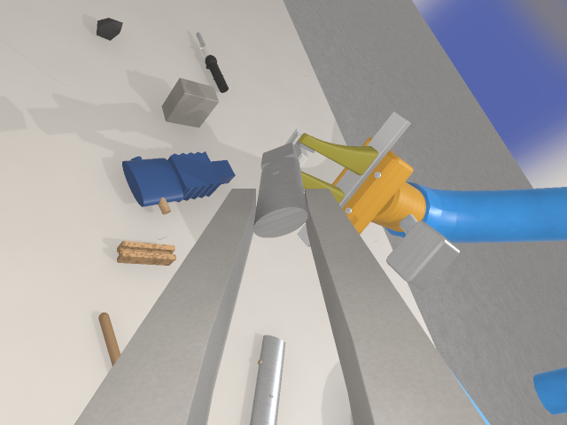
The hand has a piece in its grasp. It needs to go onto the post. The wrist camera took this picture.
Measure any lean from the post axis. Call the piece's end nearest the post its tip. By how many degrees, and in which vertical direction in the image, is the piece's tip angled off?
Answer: 3° up
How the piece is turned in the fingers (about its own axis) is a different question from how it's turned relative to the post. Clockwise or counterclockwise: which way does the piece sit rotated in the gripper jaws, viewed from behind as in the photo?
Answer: Counterclockwise
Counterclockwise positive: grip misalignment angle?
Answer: +21°
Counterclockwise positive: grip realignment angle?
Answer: -21°
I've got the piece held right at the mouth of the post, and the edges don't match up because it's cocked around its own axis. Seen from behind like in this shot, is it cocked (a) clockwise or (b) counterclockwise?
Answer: a
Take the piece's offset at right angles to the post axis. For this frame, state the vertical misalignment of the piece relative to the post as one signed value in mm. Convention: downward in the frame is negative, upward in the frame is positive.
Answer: +5.9 mm
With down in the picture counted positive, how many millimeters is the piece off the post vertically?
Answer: -5.9 mm
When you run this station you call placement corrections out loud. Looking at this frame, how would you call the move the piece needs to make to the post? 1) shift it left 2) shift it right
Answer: 2
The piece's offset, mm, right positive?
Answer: -10.3 mm
